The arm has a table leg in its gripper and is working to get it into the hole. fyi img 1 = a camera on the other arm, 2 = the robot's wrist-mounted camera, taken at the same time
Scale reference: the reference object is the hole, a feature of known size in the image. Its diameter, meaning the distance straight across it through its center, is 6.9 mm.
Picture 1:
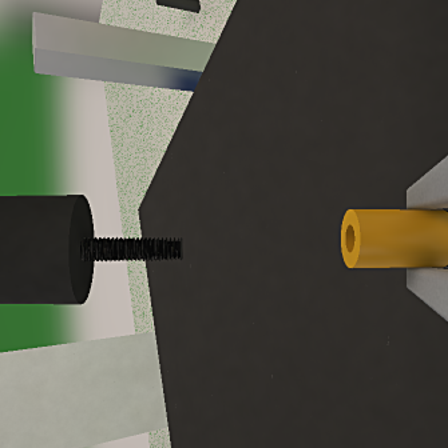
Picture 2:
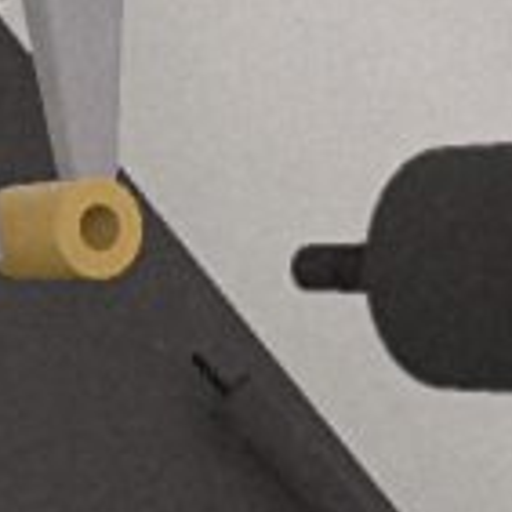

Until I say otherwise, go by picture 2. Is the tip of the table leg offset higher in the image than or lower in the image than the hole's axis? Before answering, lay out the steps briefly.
Tip at [307, 268], hole at [99, 227]
Gap along the axis ≈ 40.5 mm
Pushed straight in, it lands at [123, 268]
Its miss has a component of 42.0 px down in the image
Scale that way ≈ 6.93 px/mm
Offset = 42.0 / 6.93 = 6.1 mm
Answer: lower
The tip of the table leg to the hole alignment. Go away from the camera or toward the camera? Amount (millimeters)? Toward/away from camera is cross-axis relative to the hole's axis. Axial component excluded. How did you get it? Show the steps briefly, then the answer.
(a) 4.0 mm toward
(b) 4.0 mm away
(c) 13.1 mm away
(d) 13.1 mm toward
Picture 2: tip at [307, 268], hole at [99, 227]
Picture 1: tip at [182, 249], hole at [350, 238]
Let g be the gap along the axis, d the offset away from picture 2's camera, and s the offset downward in picture 2
s ≈ 6.1 mm
In picture 2 it looks 24.5 mm out along the axis: 0.53 g + 0.85 d - 0.03 s = 24.5
In picture 1 it looks 40.4 mm out along the axis: 0.95 g + 0.06 d + 0.32 s = 40.4
Solving: g = 40.2 mm, d = 4.0 mm
Answer: a
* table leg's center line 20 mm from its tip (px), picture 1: [96, 249]
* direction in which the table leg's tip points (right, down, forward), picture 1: [0.99, 0.00, 0.16]
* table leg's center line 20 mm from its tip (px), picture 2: [430, 267]
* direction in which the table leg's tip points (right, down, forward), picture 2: [-0.62, 0.03, 0.78]
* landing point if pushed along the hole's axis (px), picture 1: [341, 248]
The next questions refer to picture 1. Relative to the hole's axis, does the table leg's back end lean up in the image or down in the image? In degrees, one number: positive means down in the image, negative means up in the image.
0
